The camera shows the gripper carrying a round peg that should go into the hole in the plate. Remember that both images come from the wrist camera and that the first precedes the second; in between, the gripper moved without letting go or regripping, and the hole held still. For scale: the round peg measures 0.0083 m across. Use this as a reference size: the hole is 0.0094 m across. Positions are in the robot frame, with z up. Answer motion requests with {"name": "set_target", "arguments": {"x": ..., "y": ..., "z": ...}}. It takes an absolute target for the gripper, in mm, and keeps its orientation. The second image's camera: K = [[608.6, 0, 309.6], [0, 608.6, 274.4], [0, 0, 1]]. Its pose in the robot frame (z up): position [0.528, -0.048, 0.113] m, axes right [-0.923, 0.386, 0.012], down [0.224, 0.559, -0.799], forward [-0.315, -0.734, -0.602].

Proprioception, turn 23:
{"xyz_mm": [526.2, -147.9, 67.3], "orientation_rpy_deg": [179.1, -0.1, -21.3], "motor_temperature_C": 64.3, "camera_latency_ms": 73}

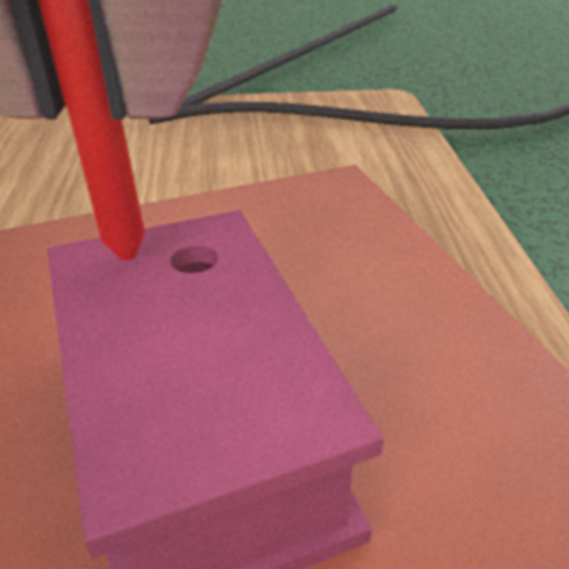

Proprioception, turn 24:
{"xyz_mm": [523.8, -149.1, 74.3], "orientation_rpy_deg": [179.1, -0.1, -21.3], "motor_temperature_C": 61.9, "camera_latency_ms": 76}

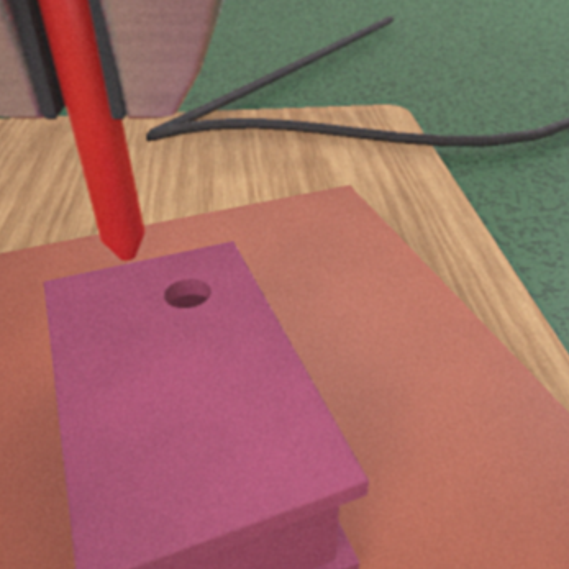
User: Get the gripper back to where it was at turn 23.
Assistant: {"name": "set_target", "arguments": {"x": 526.2, "y": -147.9, "z": 67.3}}
